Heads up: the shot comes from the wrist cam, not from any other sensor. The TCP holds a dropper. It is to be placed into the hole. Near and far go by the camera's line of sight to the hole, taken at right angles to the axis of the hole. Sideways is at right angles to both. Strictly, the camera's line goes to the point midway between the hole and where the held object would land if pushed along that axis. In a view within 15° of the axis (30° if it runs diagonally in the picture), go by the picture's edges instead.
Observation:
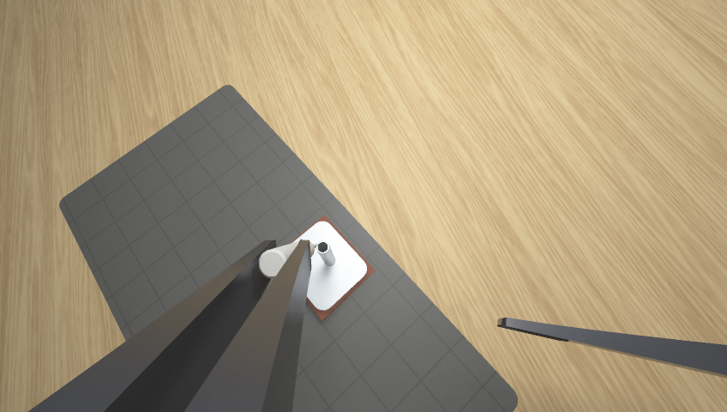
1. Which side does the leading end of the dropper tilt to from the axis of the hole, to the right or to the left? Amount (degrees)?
right, 12°
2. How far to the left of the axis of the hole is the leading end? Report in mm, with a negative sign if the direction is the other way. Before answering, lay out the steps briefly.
Leading end at (317, 244), hole at (322, 247)
Gap along the axis ≈ 10.5 mm
Pushed straight in, it lands at (319, 247)
Its miss has a component of 3.1 px to the left
Scale that way ≈ 1.31 px/mm
Offset = 3.1 / 1.31 = 2.4 mm
So: 2.4
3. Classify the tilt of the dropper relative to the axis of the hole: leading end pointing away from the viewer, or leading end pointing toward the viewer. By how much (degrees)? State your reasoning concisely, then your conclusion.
Leading end at (317, 244)
50 mm back along its center line: (300, 251)
If it were straight, that would be at (304, 221)
The difference has a component of 22.8 px toward the viewer
At about 1.62 px/mm, that's 22.8 / 1.62 = 14.1 mm
Its back end leans asin(14.1 / 50) = 16° that way, so its leading end points away from the viewer
So: away, 16°
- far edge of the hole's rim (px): (320, 242)
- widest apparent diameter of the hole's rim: 11 px
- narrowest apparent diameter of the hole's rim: 10 px
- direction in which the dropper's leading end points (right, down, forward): [0.03, 0.05, 1.00]
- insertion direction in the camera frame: [0.01, 0.39, 0.92]
